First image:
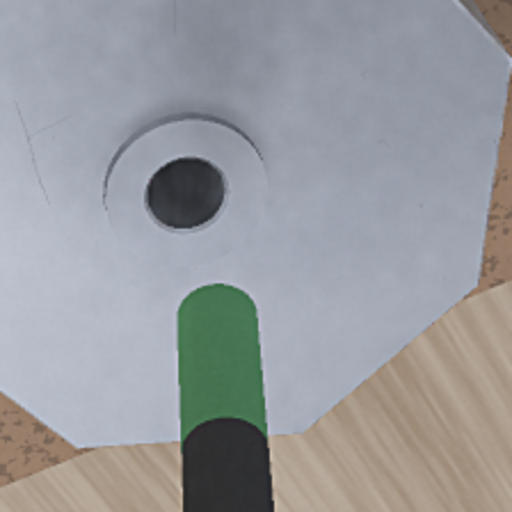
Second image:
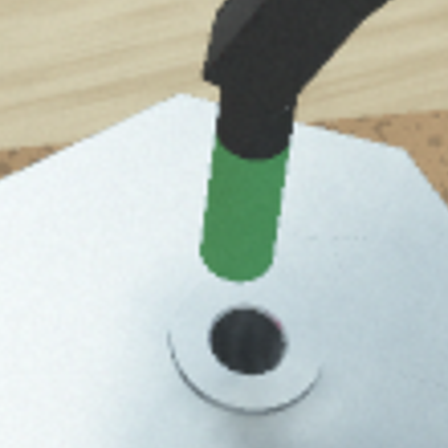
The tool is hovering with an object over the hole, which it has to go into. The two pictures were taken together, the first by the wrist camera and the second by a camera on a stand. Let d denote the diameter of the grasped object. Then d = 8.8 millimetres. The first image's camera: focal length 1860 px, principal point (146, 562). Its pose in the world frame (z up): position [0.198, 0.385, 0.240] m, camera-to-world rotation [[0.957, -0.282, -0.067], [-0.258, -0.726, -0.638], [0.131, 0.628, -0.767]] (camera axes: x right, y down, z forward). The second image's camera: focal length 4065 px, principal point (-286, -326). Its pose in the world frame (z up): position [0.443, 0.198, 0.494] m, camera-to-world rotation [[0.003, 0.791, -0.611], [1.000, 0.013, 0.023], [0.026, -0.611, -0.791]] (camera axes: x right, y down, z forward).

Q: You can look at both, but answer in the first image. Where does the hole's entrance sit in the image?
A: (186, 195)
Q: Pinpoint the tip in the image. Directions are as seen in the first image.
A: (216, 311)
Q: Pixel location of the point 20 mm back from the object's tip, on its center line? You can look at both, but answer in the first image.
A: (223, 426)
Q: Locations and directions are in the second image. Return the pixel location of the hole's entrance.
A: (248, 339)
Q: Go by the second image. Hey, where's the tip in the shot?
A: (235, 258)
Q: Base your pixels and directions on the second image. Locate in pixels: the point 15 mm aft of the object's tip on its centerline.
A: (246, 179)
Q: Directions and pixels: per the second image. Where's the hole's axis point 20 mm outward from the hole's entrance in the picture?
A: (269, 259)
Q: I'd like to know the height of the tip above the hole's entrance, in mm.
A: 19
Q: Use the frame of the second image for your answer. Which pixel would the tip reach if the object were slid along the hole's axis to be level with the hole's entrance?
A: (216, 335)
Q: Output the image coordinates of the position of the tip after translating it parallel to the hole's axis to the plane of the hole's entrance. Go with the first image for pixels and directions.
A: (190, 225)
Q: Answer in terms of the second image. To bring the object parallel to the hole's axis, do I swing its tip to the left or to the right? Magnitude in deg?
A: 4° left
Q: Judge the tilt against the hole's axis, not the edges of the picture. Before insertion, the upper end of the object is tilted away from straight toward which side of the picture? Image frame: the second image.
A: Left
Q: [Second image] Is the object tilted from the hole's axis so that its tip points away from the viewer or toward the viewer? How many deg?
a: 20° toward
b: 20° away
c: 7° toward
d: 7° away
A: c
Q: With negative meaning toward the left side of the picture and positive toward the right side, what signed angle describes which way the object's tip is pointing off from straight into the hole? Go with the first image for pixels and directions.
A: +8°
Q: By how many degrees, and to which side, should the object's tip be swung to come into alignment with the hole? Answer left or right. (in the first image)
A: 8 degrees, left
